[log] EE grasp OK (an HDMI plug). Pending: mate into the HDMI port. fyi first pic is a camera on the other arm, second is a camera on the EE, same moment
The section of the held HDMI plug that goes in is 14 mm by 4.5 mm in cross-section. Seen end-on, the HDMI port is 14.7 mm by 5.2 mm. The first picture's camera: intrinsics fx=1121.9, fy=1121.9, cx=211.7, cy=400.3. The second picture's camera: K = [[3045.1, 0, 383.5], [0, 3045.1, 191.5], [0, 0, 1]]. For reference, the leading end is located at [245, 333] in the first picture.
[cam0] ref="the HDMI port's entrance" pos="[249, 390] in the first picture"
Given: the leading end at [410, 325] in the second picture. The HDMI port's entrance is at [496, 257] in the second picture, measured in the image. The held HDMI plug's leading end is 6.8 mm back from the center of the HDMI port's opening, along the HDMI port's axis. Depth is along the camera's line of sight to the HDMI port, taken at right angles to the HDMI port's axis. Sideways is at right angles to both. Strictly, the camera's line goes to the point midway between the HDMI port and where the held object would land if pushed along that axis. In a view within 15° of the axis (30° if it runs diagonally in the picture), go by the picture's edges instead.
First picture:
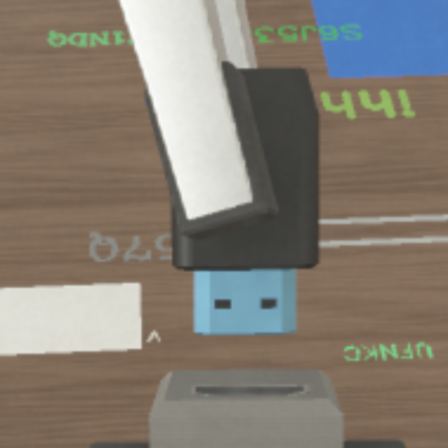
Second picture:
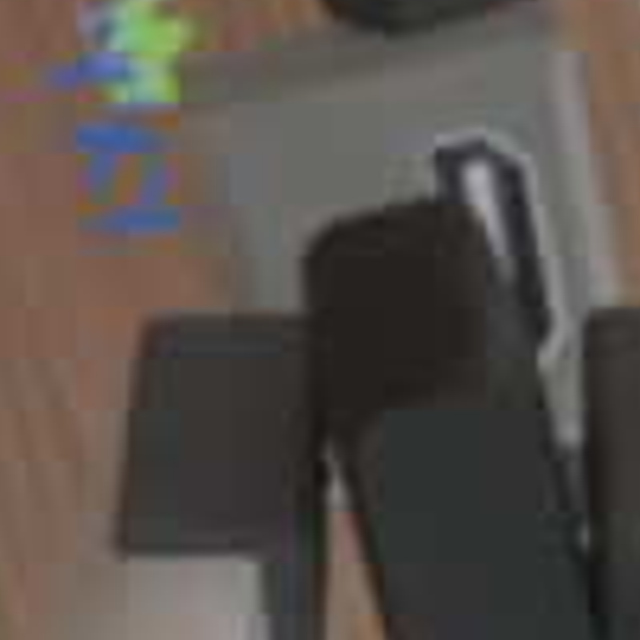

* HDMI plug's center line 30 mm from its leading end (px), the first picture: [243, 109]
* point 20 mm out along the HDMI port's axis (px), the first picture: [248, 241]
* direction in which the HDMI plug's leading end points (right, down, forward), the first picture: [0.01, 0.98, 0.18]
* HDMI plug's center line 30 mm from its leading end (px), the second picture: [466, 524]
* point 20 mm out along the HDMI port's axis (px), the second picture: [560, 363]
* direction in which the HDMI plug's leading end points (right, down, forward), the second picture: [-0.08, -0.27, 0.96]
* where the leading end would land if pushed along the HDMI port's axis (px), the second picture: [394, 290]
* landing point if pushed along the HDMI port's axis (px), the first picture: [246, 380]
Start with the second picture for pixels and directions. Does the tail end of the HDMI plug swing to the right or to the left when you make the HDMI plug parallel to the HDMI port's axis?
right
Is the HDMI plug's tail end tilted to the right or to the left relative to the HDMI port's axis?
left
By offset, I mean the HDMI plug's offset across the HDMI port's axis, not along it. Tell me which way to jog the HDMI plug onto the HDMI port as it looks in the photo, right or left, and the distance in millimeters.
Right, 6.2 millimeters
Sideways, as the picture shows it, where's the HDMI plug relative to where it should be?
Too far left
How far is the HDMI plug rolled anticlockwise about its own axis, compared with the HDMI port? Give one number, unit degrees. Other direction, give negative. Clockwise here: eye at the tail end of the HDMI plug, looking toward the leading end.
2
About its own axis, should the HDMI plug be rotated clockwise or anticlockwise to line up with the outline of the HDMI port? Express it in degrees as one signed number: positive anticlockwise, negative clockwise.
-2
